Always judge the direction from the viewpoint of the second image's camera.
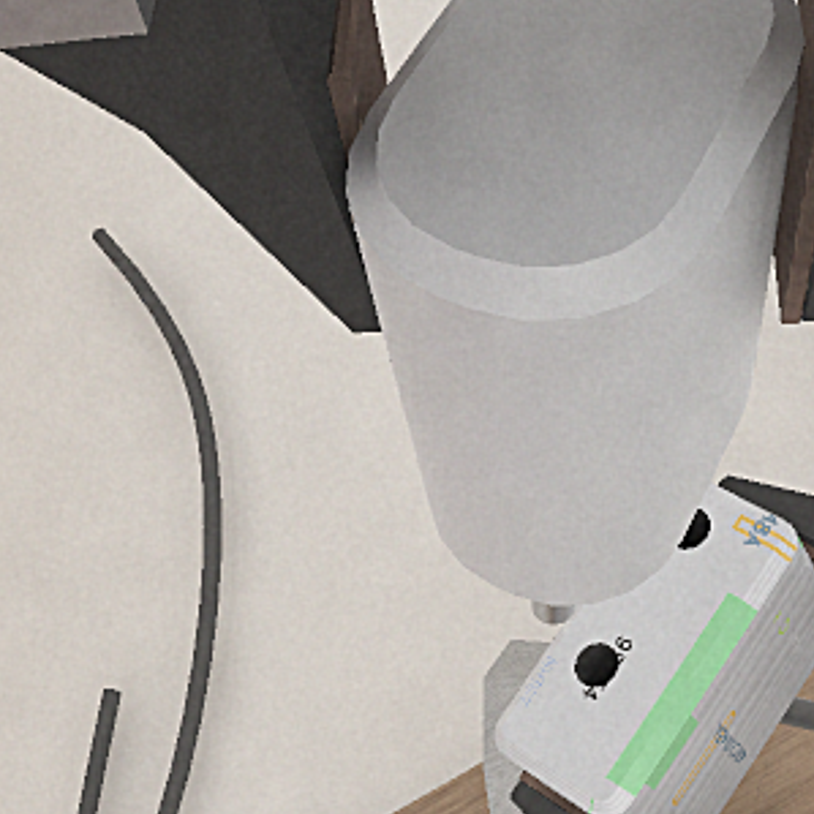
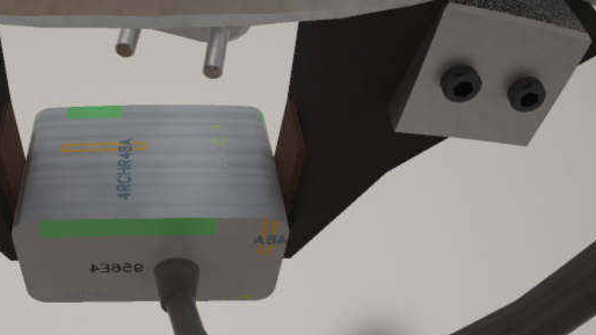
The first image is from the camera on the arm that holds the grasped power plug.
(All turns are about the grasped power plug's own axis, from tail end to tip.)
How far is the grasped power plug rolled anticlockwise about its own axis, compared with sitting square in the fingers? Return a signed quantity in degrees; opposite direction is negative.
26
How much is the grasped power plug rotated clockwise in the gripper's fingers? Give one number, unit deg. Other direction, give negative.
-26
